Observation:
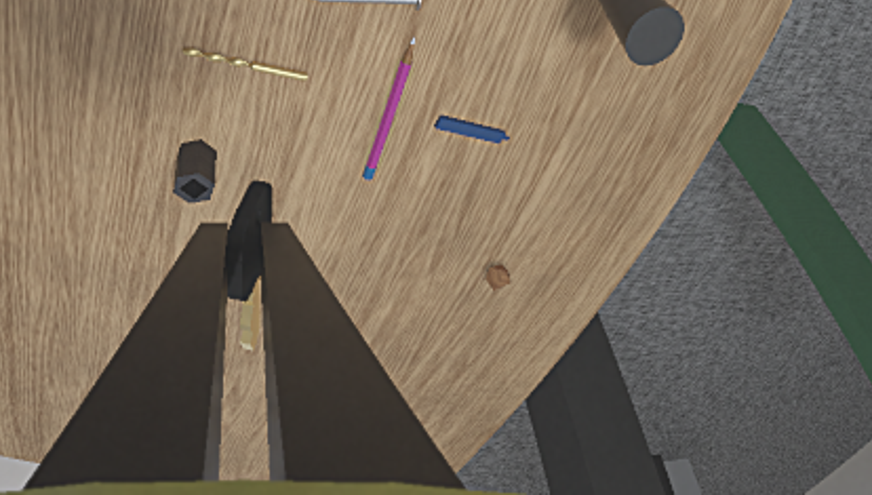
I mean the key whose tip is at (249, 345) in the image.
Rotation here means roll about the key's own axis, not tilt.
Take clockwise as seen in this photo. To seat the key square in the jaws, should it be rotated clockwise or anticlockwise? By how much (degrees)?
17° anticlockwise
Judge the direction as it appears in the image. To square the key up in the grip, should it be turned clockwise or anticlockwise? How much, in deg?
17° anticlockwise
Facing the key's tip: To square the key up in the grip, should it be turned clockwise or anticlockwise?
Clockwise
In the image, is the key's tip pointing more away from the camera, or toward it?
Away
